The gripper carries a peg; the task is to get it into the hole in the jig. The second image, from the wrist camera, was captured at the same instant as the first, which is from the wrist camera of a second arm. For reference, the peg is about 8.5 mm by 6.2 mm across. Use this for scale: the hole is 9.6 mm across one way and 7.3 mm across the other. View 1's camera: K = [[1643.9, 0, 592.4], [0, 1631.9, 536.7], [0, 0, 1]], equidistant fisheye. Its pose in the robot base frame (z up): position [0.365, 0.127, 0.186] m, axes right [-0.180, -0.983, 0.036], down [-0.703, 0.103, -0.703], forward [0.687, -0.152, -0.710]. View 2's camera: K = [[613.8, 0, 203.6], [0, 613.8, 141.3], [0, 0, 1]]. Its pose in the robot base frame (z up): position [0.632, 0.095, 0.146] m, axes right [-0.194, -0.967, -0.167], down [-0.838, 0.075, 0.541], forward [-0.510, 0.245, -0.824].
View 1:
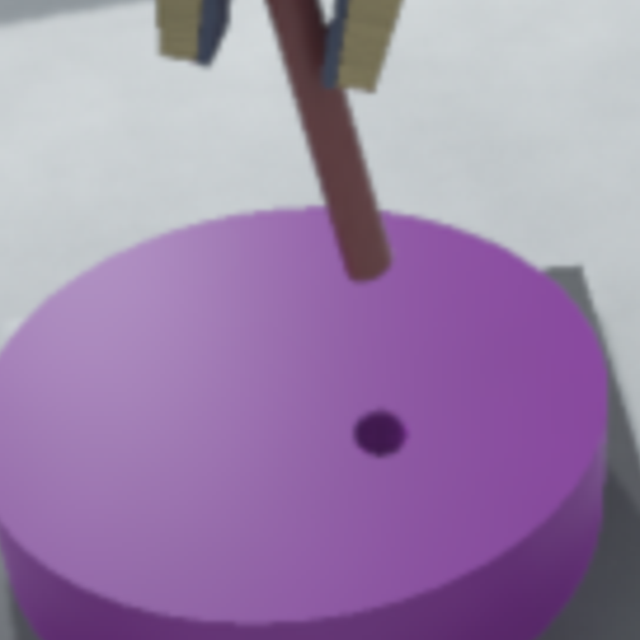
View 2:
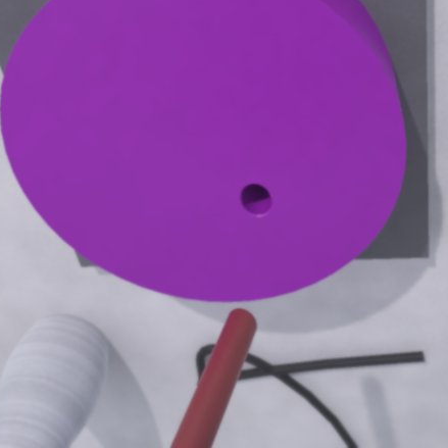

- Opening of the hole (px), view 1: x=380, y=432
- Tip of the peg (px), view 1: x=369, y=263
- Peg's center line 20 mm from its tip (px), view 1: x=330, y=132
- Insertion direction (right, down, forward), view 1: [-0.04, 0.70, 0.71]
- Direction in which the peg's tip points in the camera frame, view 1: [0.16, 0.71, 0.69]
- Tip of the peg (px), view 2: x=242, y=323
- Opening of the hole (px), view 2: x=256, y=200
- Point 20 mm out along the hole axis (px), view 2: x=247, y=258
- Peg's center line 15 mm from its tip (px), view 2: x=217, y=384
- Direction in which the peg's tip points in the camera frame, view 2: [0.35, -0.50, 0.79]
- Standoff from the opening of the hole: 3.4 cm
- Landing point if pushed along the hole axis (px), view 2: x=258, y=216
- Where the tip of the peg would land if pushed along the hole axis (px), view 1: x=381, y=455
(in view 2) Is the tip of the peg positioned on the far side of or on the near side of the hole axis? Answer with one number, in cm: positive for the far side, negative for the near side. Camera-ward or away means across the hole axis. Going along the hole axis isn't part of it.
+0.5
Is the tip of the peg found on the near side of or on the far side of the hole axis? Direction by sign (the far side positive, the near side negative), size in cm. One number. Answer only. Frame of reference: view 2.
+0.5
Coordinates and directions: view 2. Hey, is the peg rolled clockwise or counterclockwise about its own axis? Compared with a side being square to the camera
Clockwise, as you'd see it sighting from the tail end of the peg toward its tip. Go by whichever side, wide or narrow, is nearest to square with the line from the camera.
Counterclockwise
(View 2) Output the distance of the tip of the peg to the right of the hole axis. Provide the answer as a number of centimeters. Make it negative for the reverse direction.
+0.1
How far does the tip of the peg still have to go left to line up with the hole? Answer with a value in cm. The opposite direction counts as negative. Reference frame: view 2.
+0.1
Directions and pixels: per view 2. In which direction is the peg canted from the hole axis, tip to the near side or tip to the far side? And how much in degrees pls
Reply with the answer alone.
0°
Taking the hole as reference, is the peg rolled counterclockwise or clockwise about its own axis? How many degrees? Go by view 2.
12° clockwise
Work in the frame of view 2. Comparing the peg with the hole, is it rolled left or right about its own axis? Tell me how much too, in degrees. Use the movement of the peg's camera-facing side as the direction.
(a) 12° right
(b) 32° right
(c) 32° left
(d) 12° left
a
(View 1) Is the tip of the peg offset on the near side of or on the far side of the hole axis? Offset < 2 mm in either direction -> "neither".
Near side
